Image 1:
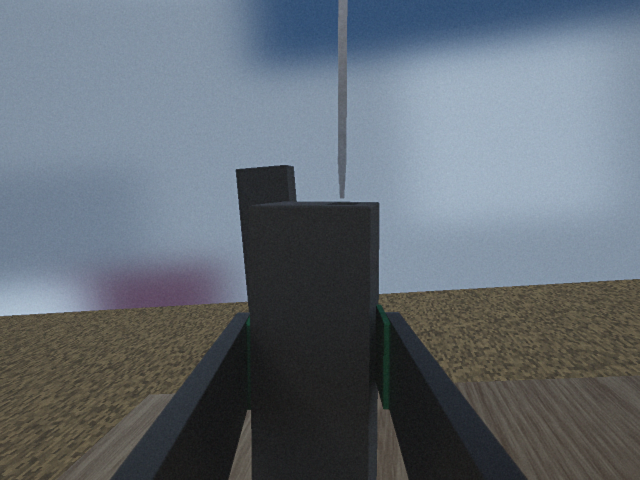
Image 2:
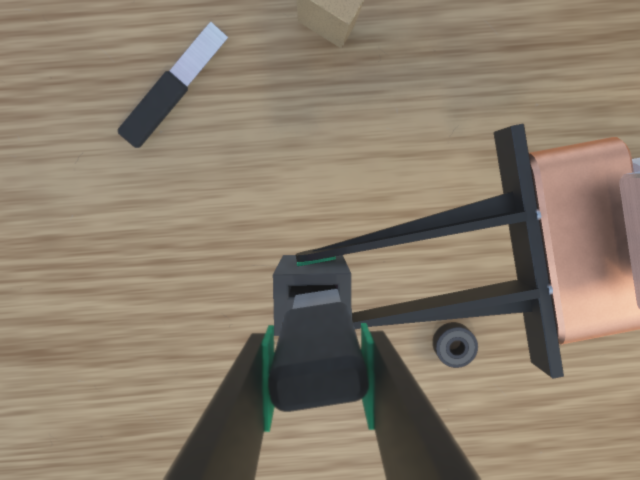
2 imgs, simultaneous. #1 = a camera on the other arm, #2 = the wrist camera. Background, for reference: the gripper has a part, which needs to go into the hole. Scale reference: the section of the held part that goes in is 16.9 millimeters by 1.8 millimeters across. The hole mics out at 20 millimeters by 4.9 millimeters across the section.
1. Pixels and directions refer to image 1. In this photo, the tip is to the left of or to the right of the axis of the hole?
Left
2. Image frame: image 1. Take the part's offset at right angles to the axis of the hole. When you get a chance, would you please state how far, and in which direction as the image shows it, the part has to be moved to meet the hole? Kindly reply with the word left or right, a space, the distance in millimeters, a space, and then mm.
right 0.6 mm
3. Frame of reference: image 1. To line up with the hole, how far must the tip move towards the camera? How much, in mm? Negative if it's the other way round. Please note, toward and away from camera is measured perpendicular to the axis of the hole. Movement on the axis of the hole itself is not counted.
-1.3
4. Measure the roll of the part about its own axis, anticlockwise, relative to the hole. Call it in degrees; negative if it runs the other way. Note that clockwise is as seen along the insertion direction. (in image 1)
+8
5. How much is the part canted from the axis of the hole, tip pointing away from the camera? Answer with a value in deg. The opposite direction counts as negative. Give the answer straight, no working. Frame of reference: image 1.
0
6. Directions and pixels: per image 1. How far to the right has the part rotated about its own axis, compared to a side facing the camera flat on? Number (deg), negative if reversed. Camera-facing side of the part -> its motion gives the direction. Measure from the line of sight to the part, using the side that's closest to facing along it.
+1
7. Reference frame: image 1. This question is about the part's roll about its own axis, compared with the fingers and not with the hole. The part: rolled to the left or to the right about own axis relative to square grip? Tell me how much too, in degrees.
8° right
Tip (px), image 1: (341, 197)
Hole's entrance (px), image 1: (344, 203)
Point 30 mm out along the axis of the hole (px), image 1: (345, 69)
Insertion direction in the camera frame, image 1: [0.00, 1.00, 0.09]
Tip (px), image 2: (316, 293)
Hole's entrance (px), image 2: (313, 291)
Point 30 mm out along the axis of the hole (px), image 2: (312, 306)
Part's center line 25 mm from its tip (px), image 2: (316, 305)
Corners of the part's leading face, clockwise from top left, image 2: (295, 295), (337, 288), (337, 291), (296, 297)
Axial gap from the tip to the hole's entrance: 1.4 mm
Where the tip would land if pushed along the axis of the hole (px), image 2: (316, 292)
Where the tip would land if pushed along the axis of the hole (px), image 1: (341, 203)
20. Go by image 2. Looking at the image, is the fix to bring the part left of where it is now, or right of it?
The fix is to bring it left.
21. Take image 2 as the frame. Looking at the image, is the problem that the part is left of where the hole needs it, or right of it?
It's right of it.
